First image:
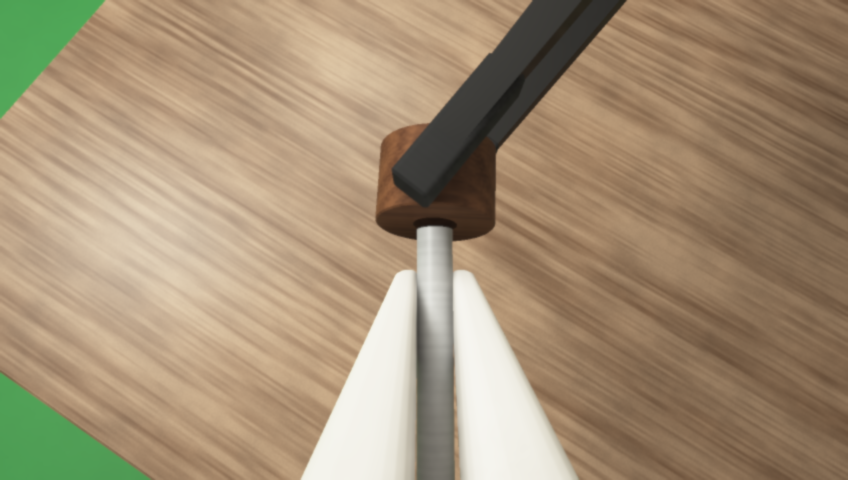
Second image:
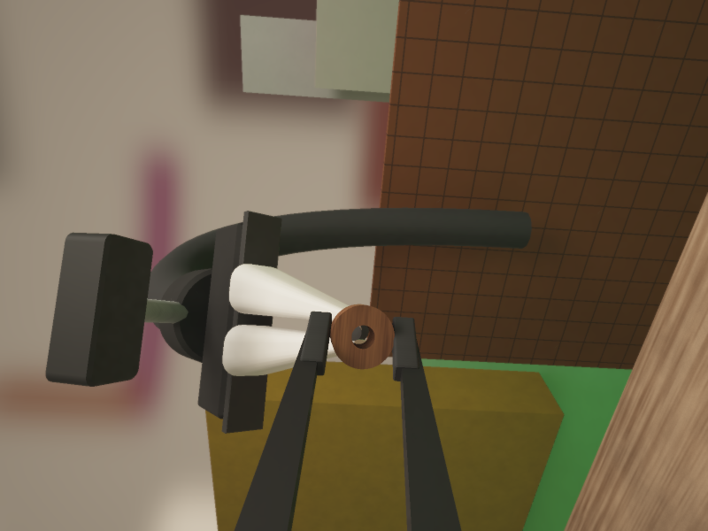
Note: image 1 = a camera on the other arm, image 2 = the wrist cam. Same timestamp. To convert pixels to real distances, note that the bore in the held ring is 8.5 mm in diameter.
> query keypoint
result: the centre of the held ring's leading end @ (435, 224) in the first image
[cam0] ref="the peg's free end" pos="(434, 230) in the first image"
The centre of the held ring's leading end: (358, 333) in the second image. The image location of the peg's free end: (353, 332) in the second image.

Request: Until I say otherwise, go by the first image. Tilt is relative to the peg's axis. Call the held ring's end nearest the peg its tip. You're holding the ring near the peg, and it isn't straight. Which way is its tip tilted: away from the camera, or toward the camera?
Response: toward
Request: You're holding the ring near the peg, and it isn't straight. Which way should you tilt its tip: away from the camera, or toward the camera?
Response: away
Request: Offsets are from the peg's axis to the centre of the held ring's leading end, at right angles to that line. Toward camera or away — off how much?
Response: 2.2 mm away from the camera.
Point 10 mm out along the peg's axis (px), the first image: (434, 178)
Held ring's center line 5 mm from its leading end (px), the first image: (436, 200)
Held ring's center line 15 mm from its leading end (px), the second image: (363, 337)
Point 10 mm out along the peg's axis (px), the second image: (352, 333)
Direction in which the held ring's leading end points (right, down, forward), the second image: [-0.09, 0.06, 0.99]
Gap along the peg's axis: 1.5 mm
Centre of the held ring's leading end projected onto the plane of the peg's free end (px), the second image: (358, 333)
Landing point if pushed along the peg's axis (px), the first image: (435, 232)
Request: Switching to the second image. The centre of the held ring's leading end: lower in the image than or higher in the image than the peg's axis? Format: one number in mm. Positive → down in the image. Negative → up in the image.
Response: +0.3
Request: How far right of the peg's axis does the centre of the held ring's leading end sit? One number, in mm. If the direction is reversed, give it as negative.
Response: +2.2
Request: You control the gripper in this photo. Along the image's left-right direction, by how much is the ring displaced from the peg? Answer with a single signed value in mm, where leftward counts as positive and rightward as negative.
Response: -2.2 mm
